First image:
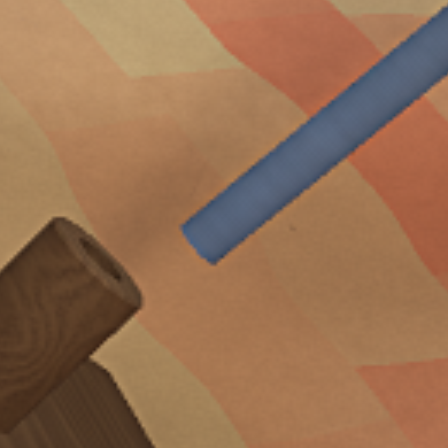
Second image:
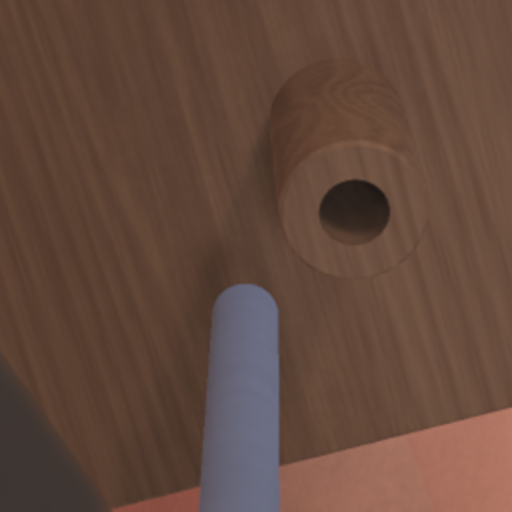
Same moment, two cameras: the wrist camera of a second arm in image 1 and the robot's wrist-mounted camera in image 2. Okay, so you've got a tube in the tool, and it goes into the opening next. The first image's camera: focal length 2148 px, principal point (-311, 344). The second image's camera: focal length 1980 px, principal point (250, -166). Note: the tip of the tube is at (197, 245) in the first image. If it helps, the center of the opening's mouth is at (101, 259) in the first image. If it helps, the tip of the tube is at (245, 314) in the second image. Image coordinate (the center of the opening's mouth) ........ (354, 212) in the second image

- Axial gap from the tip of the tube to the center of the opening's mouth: 7 mm
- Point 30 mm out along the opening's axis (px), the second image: (385, 375)
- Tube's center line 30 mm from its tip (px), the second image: (240, 479)
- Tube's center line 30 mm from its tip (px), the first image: (405, 74)
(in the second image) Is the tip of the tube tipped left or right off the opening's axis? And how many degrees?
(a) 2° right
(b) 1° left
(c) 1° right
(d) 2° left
a
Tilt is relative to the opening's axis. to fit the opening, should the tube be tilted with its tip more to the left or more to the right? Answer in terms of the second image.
left
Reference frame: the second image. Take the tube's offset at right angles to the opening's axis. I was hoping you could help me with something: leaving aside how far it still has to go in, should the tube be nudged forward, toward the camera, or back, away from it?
forward
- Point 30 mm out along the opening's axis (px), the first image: (297, 70)
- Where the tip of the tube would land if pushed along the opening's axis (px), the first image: (152, 287)
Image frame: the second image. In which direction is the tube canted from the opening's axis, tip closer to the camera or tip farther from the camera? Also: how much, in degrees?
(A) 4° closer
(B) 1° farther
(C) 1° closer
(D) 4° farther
D
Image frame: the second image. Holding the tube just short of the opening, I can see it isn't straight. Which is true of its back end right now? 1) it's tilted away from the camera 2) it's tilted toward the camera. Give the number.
2
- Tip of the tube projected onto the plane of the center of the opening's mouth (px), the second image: (243, 278)
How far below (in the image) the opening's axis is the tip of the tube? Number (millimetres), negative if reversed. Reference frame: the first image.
+6
